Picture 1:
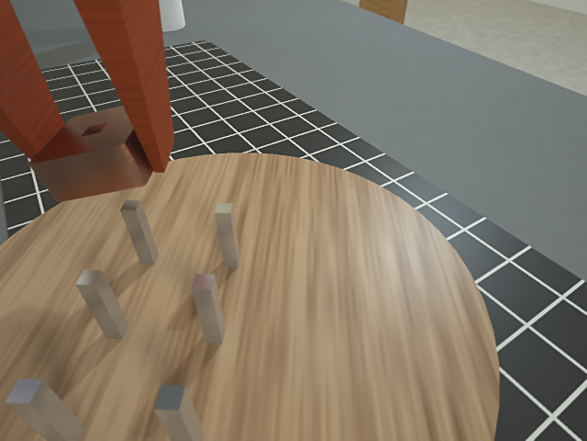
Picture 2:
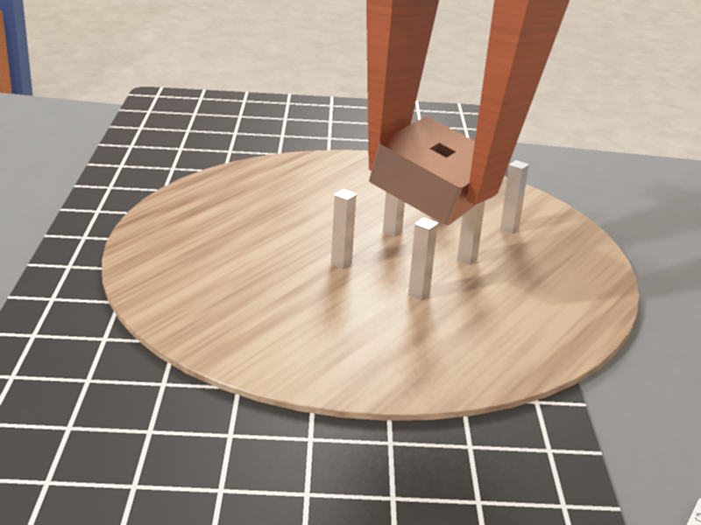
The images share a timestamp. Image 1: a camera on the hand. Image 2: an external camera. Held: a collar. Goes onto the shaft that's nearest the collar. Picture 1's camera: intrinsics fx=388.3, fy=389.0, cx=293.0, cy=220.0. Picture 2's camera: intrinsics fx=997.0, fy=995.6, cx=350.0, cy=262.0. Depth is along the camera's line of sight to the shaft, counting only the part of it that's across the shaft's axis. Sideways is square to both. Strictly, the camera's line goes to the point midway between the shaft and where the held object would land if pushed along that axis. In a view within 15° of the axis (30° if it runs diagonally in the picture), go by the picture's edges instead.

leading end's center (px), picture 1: x=117, y=167
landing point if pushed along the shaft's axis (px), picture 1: x=129, y=200

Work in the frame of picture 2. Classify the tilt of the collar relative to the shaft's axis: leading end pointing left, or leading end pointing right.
left

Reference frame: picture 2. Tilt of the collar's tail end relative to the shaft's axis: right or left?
right

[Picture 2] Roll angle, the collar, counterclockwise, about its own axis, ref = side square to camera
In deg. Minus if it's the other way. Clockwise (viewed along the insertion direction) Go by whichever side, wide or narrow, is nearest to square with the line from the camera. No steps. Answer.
-21
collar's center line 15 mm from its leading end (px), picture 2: x=442, y=152
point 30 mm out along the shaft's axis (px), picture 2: x=434, y=147
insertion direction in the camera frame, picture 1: [0.00, 0.75, 0.66]
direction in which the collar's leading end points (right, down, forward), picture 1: [0.21, 0.74, 0.64]
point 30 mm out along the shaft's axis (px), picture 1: x=106, y=136
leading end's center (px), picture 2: x=430, y=187
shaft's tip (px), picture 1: x=130, y=205

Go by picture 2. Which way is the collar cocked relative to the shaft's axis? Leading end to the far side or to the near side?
far side

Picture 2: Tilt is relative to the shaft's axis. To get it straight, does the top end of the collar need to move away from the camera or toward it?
Away
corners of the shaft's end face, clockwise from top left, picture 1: x=125, y=200, x=141, y=200, x=135, y=210, x=120, y=209

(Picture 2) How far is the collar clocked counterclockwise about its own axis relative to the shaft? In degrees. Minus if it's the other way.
+3

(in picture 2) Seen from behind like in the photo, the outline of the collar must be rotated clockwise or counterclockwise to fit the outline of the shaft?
clockwise
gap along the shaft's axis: 16 mm

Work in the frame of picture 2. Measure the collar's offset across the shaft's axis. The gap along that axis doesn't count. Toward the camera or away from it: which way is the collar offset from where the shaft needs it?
Toward

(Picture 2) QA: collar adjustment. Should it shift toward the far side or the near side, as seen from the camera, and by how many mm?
Far side, 3 mm
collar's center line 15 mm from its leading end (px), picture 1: x=95, y=131
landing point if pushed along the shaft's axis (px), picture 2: x=426, y=227
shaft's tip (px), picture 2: x=426, y=223

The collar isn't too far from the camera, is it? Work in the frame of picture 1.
Yes, it is.
